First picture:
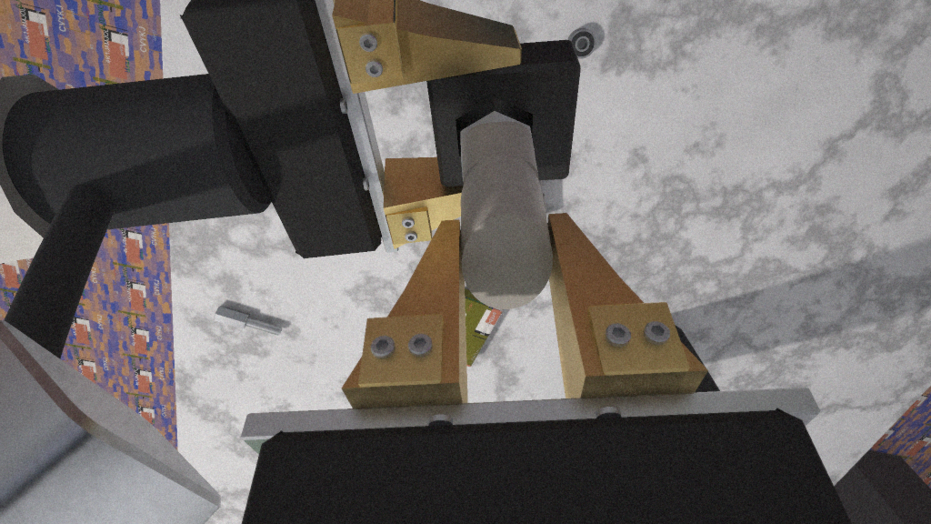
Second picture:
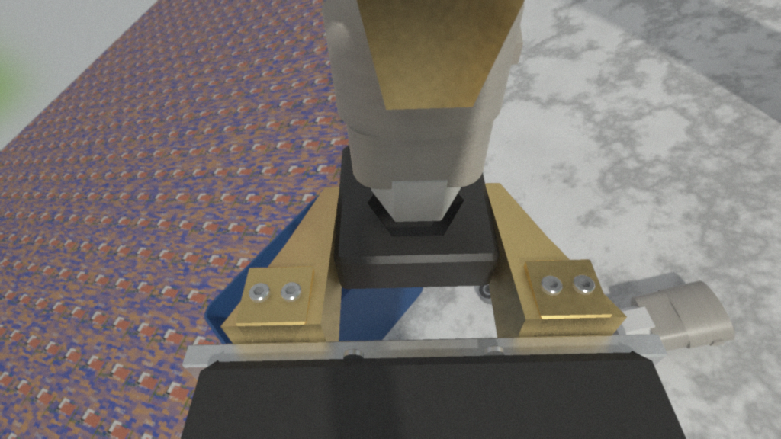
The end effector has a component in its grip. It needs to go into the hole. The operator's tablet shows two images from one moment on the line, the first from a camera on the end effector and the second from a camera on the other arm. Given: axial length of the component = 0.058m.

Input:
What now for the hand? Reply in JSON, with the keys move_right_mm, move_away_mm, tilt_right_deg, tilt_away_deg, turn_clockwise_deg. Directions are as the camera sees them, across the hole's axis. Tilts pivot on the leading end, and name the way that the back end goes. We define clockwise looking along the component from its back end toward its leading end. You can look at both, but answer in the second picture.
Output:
{"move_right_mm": 0.0, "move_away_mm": 0.0, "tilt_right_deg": 0, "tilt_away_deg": 0, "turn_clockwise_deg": 0}
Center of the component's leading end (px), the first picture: (495, 143)
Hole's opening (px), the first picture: (494, 135)
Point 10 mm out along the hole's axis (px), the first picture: (496, 152)
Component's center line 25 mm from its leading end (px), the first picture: (499, 189)
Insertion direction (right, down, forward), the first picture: [-0.02, -0.76, 0.65]
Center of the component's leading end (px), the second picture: (415, 192)
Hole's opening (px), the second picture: (415, 201)
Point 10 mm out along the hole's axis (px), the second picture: (416, 180)
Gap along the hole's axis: 5 mm
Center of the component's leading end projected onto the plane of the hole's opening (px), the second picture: (415, 201)
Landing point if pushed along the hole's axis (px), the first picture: (494, 135)
